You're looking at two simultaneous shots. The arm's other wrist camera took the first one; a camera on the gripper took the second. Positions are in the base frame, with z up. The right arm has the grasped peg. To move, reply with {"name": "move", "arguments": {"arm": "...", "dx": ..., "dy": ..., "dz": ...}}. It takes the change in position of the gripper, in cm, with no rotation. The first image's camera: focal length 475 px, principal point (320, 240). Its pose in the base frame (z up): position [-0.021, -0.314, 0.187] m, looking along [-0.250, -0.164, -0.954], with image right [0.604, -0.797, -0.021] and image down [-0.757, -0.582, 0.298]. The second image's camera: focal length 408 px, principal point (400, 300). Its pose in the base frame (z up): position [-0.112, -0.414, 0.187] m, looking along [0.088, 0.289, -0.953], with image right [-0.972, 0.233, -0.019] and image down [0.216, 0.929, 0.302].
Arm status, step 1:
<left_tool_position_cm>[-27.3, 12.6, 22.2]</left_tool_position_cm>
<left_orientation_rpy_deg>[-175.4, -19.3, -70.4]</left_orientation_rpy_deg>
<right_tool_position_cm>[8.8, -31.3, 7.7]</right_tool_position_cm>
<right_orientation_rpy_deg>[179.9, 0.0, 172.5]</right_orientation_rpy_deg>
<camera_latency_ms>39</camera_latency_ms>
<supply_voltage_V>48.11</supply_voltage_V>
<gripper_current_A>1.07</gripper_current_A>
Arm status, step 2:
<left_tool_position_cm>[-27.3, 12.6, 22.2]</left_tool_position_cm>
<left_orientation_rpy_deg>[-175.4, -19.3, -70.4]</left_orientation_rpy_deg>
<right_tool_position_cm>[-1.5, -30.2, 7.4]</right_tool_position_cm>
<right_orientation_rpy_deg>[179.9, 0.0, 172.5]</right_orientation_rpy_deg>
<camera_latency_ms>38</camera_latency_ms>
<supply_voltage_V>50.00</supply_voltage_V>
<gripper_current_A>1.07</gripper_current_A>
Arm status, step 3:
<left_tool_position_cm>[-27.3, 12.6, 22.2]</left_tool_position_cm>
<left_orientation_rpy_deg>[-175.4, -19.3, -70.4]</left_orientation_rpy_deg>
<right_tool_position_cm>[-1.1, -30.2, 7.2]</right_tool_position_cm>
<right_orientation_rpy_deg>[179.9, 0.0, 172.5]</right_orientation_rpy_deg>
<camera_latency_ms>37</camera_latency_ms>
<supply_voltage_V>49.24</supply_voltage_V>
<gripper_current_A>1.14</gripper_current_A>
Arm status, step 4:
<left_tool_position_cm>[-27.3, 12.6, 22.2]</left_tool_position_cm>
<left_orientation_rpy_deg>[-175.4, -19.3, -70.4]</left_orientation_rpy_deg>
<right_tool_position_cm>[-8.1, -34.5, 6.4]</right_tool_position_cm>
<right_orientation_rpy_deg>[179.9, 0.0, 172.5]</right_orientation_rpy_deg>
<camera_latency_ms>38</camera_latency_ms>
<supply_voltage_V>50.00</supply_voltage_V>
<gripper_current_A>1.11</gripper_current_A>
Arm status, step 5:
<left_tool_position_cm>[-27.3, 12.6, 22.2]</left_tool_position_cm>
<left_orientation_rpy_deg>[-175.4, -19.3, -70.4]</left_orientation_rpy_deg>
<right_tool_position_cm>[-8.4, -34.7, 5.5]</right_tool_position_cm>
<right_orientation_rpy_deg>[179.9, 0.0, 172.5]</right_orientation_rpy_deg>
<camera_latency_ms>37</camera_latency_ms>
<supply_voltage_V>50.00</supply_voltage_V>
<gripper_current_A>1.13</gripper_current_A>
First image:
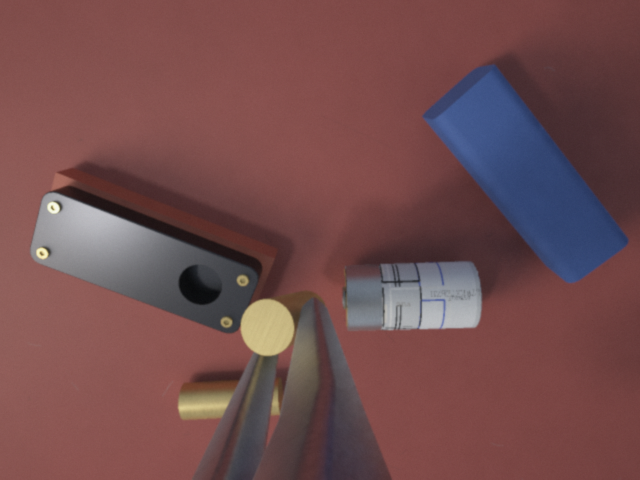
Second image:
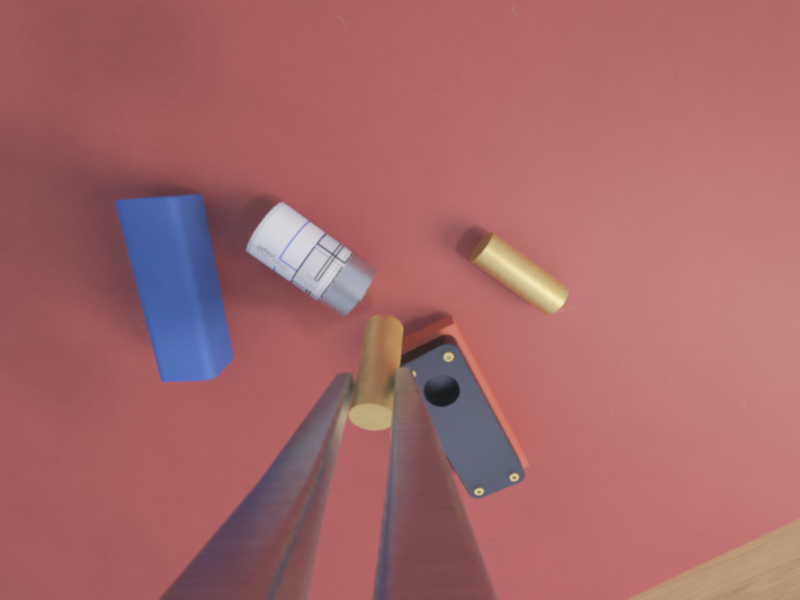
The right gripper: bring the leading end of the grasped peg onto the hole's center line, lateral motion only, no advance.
{"name": "move", "arguments": {"arm": "right", "dx": -1.7, "dy": 3.7, "dz": 0.0}}
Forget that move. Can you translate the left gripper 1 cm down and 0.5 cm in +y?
{"name": "move", "arguments": {"arm": "left", "dx": 0.0, "dy": 0.5, "dz": -1.0}}
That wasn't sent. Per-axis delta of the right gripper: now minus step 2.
[-6.9, -4.5, -1.9]
